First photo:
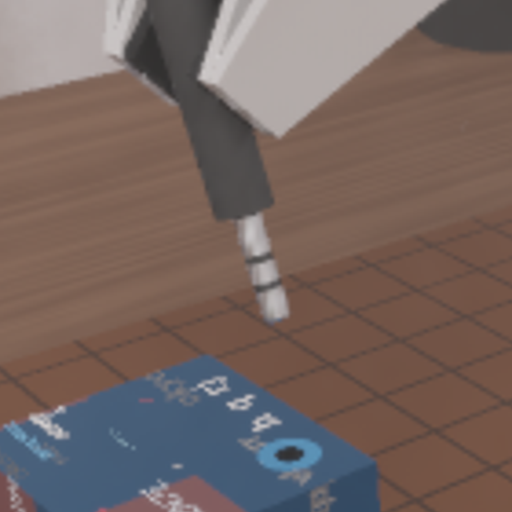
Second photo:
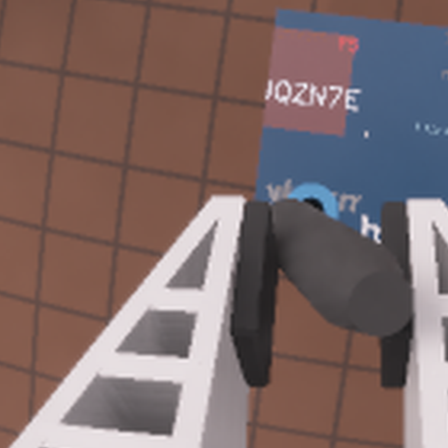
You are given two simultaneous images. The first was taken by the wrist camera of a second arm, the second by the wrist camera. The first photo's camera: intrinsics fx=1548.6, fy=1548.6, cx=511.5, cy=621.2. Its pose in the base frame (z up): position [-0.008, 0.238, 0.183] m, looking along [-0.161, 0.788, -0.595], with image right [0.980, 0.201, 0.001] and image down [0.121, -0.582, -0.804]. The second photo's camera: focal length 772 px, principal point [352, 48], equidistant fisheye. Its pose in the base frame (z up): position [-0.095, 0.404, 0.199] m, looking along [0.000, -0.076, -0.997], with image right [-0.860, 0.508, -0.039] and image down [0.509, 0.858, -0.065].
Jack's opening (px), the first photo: [289, 454]
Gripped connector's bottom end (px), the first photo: [278, 319]
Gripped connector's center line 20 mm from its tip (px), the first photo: [230, 163]
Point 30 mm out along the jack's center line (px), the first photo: [269, 249]
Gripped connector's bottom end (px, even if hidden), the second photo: [270, 215]
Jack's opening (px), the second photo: [311, 210]
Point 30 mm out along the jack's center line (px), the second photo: [289, 244]
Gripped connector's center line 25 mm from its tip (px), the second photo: [309, 246]
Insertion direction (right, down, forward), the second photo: [0.04, 0.06, 1.00]
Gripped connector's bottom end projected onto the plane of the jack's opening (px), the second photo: [290, 195]
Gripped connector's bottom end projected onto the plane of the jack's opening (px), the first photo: [292, 470]
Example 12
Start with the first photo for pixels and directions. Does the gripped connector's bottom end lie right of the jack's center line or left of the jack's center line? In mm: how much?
0 mm
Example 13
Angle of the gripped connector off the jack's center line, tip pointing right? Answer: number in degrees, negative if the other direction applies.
11.5
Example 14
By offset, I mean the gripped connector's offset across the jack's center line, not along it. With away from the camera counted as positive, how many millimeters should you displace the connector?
4 mm
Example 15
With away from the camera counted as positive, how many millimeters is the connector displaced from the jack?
-4 mm
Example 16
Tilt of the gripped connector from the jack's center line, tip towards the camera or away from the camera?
Towards
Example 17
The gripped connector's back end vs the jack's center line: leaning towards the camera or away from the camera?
Away
